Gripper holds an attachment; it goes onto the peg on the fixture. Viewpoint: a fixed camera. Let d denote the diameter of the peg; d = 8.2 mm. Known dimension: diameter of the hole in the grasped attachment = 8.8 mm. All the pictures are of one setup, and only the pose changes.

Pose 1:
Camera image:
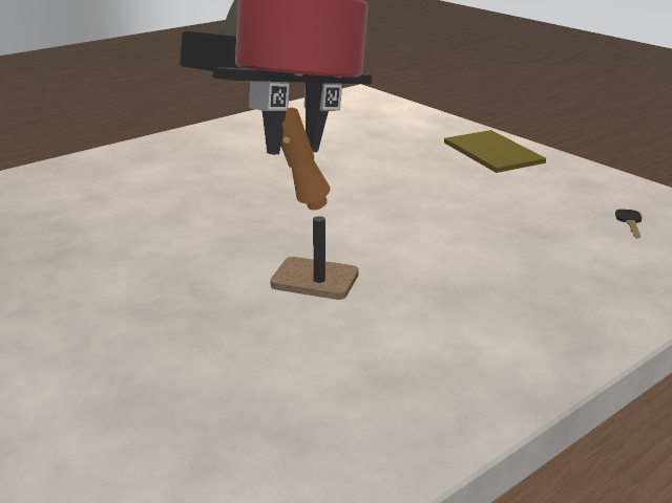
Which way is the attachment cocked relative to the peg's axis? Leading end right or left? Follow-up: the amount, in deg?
Right, 17 degrees
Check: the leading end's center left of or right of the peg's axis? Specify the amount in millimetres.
Left, 1.0 mm
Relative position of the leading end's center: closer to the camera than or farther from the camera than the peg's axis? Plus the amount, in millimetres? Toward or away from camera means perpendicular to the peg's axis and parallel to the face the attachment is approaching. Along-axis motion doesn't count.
Closer, 4.0 mm
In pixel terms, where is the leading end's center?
(317, 203)
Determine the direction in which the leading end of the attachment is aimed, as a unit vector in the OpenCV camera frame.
[0.28, 0.75, 0.60]
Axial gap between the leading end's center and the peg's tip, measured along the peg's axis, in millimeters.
12.6 mm

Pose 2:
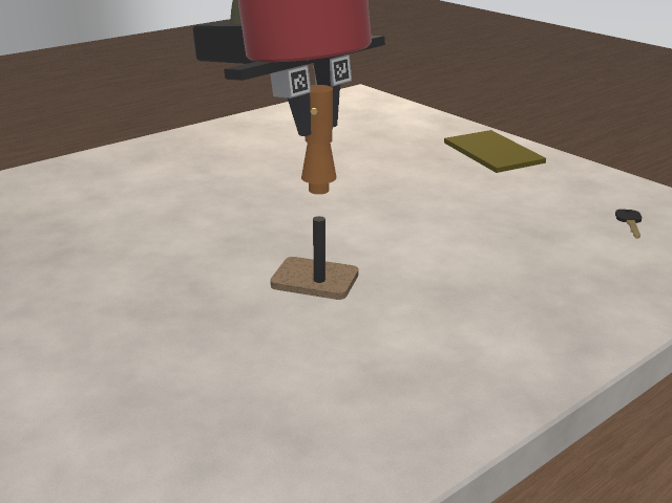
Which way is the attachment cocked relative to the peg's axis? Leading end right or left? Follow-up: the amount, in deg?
0 degrees
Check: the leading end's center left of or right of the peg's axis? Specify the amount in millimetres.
0.0 mm
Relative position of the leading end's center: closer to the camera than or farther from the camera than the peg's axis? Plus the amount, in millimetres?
0.0 mm
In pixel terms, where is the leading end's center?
(319, 190)
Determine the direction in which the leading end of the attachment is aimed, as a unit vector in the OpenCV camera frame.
[-0.01, 0.88, 0.47]
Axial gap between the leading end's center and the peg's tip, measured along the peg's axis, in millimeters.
20.4 mm

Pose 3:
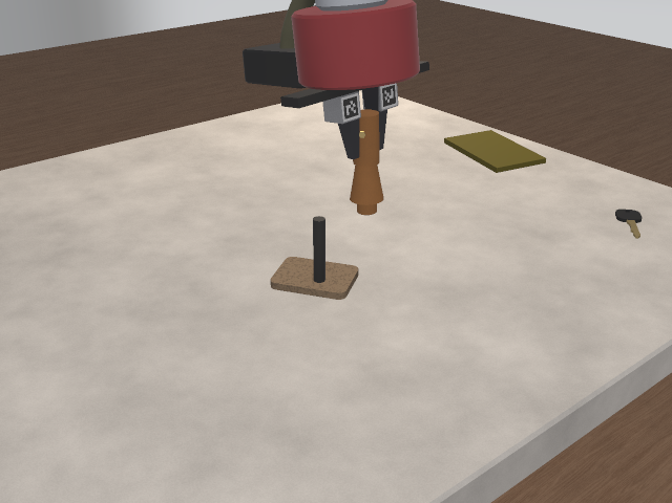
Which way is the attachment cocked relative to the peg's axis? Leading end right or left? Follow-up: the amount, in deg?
Right, 2 degrees
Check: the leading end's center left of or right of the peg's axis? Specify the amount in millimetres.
Right, 32.0 mm
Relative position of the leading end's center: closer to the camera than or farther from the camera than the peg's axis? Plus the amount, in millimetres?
Farther, 10.4 mm
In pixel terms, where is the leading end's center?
(366, 211)
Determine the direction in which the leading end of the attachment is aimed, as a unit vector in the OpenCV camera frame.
[0.03, 0.90, 0.43]
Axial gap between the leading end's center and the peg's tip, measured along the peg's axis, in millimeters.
0.9 mm

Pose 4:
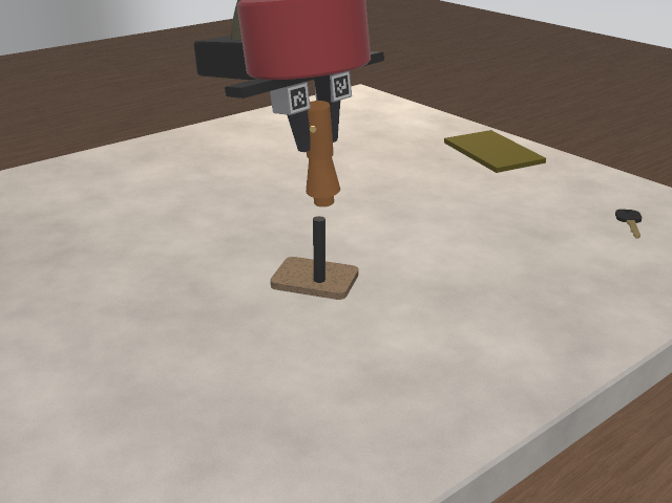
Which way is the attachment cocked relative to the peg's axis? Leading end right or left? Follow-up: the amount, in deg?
Right, 4 degrees
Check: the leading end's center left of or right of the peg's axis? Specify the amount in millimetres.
Right, 3.4 mm
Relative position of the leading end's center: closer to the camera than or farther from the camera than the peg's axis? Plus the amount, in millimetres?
Farther, 3.9 mm
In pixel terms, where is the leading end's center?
(324, 202)
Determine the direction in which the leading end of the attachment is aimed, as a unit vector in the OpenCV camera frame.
[0.07, 0.85, 0.53]
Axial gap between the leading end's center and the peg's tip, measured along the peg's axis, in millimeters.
10.1 mm

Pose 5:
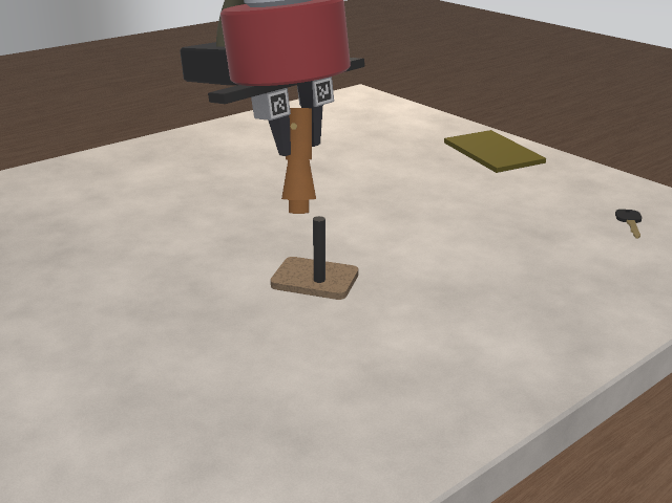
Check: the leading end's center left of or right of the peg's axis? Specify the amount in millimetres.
Left, 13.2 mm
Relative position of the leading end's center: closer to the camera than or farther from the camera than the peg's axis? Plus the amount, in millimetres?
Closer, 0.1 mm
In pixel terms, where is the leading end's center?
(299, 212)
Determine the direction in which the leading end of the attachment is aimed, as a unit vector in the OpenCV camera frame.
[0.00, 0.99, 0.14]
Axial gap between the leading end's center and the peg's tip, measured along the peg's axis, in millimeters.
4.5 mm

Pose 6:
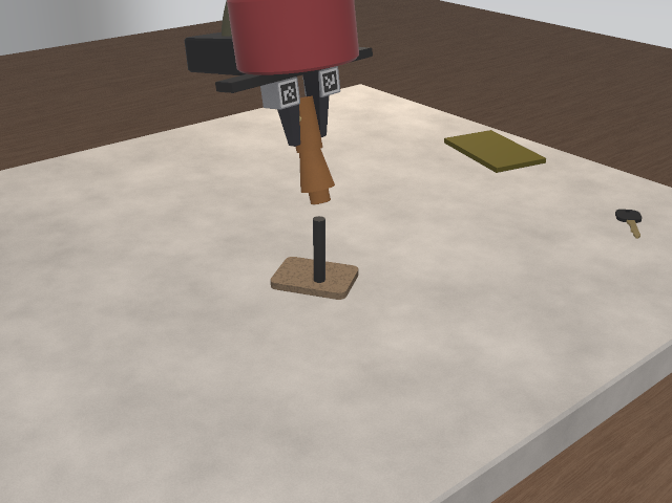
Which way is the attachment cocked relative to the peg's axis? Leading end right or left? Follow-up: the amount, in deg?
Right, 11 degrees
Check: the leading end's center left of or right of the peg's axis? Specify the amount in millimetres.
Right, 1.1 mm
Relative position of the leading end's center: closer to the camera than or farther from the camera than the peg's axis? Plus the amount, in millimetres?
Closer, 1.2 mm
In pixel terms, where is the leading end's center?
(320, 202)
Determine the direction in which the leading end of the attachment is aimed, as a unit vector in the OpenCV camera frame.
[0.20, 0.95, 0.23]
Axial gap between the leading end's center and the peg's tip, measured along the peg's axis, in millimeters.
12.7 mm

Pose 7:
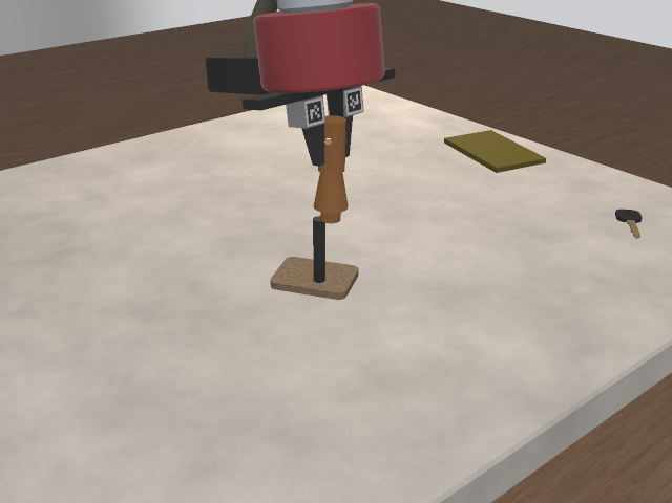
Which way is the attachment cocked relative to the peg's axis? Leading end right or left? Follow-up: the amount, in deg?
Left, 1 degree
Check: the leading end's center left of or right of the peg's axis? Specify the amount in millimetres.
Right, 7.6 mm
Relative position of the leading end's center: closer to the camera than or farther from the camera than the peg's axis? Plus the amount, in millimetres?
Closer, 3.6 mm
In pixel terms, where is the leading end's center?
(330, 219)
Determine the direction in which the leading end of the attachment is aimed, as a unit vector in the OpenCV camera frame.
[-0.02, 0.90, 0.43]
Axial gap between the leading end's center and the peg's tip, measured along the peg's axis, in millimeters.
1.0 mm
